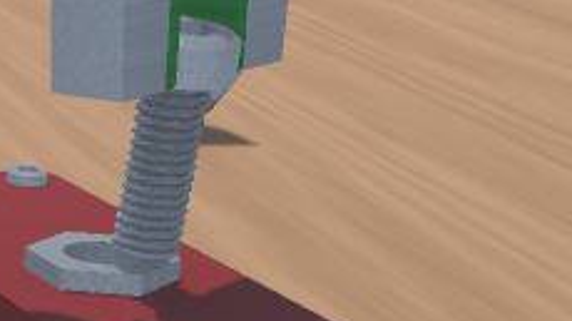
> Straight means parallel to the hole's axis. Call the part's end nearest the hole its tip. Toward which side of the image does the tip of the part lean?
Left
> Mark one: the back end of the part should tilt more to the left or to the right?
left
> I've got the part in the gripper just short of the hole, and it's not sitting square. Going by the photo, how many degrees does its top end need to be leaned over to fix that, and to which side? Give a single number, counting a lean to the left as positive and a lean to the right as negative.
4.3°
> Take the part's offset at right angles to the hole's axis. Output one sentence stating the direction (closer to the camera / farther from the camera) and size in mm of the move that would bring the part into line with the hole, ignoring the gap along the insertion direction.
Move it 3.2 mm farther from the camera.
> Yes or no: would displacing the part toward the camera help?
No
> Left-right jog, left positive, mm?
4.7 mm
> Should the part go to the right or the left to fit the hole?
It should go to the left.
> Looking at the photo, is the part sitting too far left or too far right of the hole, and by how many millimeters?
Too far right, 4.7 mm
